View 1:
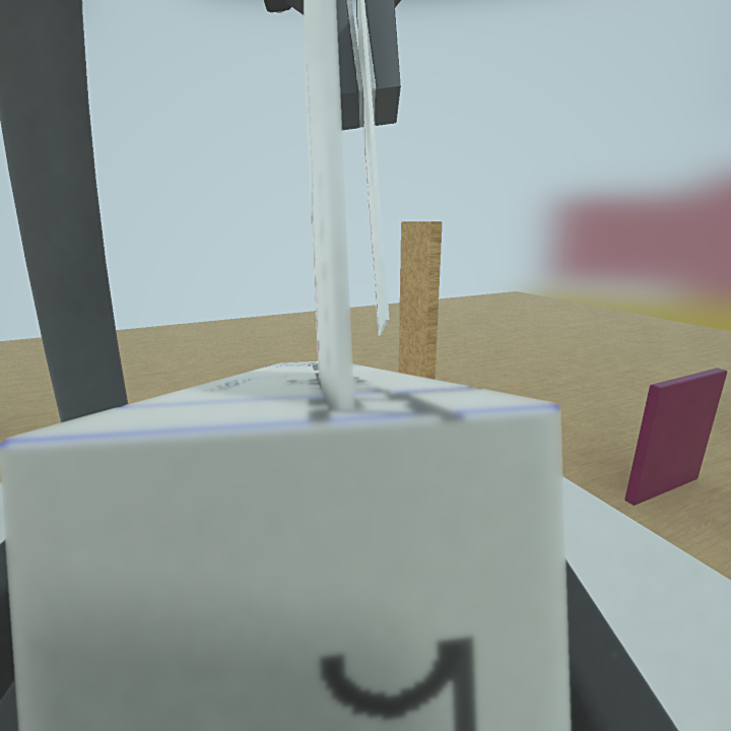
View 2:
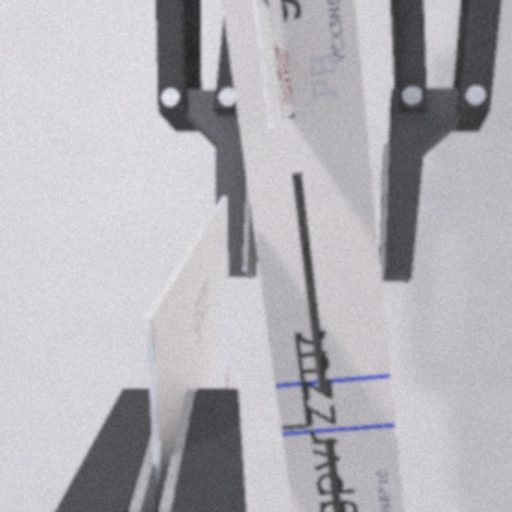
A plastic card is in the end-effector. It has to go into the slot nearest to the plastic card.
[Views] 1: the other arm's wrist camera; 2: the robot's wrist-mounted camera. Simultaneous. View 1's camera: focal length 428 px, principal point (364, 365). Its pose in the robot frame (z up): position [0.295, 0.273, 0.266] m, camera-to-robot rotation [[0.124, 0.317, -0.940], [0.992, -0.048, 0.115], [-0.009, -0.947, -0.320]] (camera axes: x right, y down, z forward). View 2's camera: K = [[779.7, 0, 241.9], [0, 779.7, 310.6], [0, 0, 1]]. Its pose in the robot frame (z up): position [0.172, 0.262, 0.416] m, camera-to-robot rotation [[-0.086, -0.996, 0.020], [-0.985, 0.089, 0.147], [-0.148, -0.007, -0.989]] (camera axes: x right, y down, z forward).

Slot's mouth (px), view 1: (316, 366)
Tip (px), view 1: (382, 329)
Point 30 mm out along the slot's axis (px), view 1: (311, 259)
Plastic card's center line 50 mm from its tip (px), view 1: (369, 156)
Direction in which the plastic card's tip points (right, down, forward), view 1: [0.08, 1.00, 0.01]
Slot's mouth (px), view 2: (310, 287)
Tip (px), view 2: (226, 310)
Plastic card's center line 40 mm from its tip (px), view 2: (204, 376)
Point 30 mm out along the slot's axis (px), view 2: (305, 324)
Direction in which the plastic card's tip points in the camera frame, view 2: [0.08, -0.31, 0.95]
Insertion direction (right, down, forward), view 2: [0.12, -0.29, 0.95]
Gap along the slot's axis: 9.8 mm
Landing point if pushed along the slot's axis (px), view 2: (232, 299)
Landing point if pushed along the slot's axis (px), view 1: (384, 363)
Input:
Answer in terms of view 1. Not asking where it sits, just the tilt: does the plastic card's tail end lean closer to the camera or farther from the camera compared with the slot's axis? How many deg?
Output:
Farther, 1°
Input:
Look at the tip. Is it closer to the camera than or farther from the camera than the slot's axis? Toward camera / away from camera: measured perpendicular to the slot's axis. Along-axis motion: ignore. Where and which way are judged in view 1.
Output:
Farther
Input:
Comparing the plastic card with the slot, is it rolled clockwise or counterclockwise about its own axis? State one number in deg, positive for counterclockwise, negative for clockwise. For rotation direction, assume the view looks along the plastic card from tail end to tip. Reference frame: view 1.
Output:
-8
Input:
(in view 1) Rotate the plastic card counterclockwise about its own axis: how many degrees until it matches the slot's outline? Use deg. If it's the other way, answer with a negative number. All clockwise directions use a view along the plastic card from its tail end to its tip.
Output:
+8
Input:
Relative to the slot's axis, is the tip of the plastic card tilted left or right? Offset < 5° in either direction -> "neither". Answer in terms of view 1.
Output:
neither
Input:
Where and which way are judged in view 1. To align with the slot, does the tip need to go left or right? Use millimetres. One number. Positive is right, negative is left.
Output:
-19.2
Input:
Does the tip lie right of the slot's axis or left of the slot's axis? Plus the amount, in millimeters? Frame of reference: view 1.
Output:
Right, 19.2 mm
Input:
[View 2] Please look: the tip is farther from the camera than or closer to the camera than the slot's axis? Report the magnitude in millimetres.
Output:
Farther, 8.7 mm
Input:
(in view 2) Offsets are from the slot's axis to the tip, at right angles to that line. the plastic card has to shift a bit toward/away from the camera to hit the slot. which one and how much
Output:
toward, 8.7 mm
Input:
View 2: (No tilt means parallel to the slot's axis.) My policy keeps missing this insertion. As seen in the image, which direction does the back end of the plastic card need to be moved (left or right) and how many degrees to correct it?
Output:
Left, 2 degrees
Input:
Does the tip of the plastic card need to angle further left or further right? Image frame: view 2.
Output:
Further right
